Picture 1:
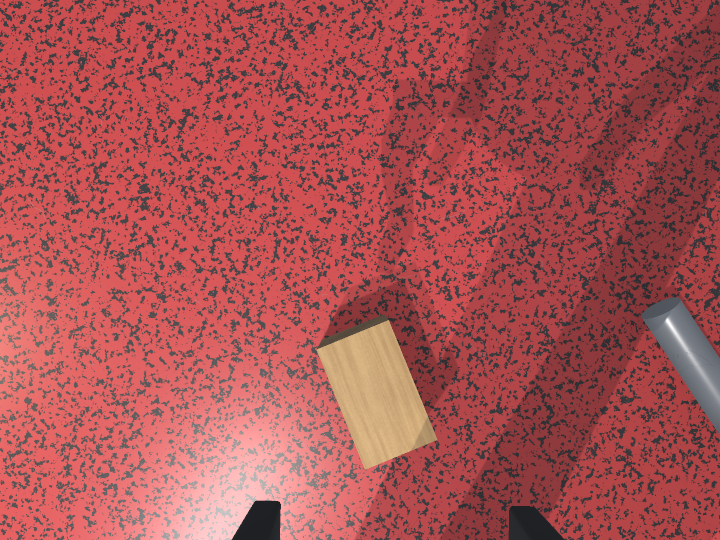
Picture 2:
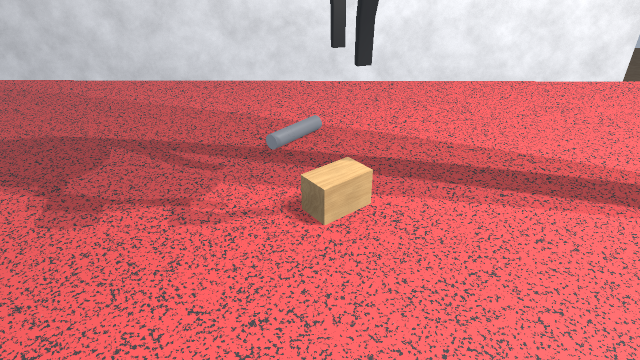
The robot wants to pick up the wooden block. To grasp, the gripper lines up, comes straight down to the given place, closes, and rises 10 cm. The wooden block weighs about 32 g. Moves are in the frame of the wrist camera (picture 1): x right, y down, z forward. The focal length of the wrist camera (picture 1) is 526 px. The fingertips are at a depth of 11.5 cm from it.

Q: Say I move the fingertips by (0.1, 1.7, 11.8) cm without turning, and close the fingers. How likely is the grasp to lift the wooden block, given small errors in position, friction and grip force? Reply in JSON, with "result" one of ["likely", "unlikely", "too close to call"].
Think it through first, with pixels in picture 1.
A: Open fingertips: (322, 434) and (434, 436)
Their height above the table: 0.8 cm
Way in: clear.
The fingers overlap it by 2.5 cm from their tips.
They meet a corner or a slope.
That's too steep for friction to hold.
Answer: {"result": "unlikely"}

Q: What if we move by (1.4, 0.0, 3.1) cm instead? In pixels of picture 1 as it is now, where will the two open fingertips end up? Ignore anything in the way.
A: (349, 470) and (529, 474)

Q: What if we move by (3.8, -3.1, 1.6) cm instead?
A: (442, 370) and (642, 375)

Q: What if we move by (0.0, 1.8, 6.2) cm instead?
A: (308, 488) and (456, 491)

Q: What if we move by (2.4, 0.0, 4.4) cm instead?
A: (381, 453) and (545, 457)

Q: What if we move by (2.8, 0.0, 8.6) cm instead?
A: (388, 415) and (518, 418)
